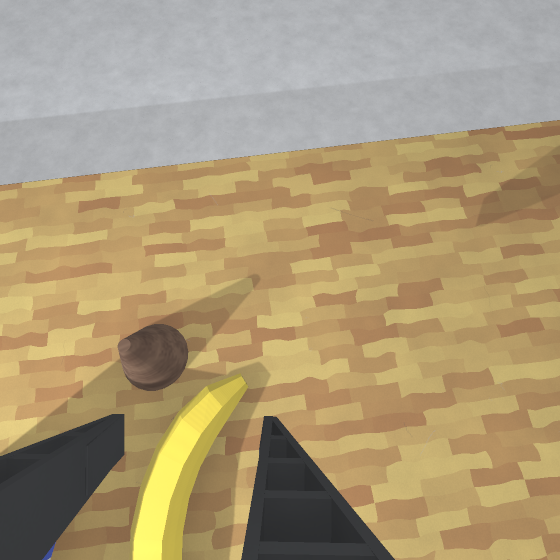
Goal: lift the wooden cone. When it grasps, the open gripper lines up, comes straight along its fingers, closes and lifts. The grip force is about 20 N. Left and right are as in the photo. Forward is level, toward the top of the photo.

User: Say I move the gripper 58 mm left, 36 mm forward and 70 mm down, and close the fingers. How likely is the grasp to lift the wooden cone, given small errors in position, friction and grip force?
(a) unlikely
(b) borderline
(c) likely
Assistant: b

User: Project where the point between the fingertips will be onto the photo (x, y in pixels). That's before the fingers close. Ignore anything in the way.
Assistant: (125, 353)

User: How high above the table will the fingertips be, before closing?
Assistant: 47 mm

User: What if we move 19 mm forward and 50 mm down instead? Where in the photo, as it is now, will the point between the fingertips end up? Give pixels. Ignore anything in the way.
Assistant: (223, 381)

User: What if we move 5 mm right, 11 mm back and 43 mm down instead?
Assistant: (226, 453)

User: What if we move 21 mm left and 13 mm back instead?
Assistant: (123, 481)

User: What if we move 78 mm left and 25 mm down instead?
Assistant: (11, 429)

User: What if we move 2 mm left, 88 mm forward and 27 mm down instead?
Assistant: (219, 230)

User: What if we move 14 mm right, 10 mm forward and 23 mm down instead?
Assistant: (245, 402)

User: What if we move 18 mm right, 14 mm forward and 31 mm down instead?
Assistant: (256, 392)
